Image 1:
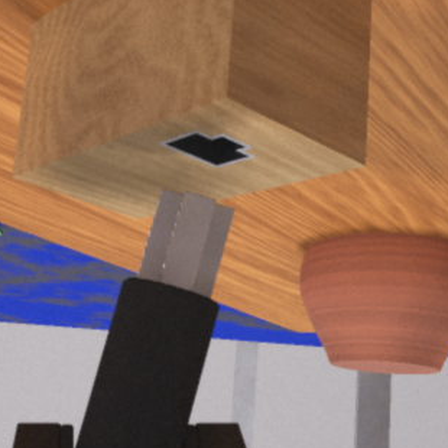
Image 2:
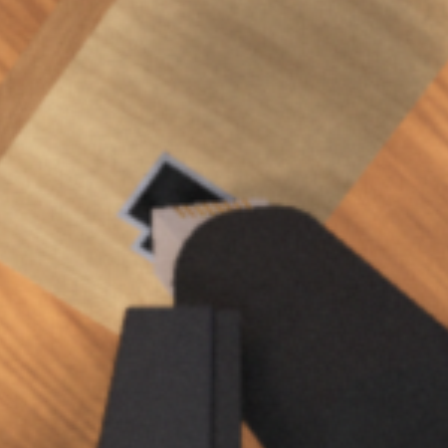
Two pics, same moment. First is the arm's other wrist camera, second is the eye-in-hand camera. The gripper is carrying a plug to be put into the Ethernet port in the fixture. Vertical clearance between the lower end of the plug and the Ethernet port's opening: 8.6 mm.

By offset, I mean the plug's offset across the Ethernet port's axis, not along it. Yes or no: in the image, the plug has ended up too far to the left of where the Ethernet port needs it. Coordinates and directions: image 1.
Yes

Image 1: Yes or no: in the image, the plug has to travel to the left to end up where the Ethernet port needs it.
No

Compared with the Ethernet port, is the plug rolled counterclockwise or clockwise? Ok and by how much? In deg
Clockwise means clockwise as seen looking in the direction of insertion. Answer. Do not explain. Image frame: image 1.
Counterclockwise, 37°

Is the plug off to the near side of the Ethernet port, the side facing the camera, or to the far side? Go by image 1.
far

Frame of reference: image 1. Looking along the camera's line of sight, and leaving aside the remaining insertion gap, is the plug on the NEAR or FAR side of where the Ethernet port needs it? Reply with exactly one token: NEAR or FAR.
FAR

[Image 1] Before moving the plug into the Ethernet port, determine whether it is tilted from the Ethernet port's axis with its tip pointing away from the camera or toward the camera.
Toward

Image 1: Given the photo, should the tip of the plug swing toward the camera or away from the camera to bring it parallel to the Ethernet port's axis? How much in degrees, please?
Away, 3°
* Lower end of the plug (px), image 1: (196, 202)
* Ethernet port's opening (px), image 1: (207, 149)
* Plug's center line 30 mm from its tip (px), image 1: (145, 384)
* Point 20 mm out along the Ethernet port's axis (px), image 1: (197, 270)
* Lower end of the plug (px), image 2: (208, 234)
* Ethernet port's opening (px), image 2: (192, 217)
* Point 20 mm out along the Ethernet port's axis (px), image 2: (211, 293)
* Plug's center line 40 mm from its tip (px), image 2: (351, 386)
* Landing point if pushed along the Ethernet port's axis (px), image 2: (200, 204)
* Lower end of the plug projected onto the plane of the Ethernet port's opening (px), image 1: (200, 152)
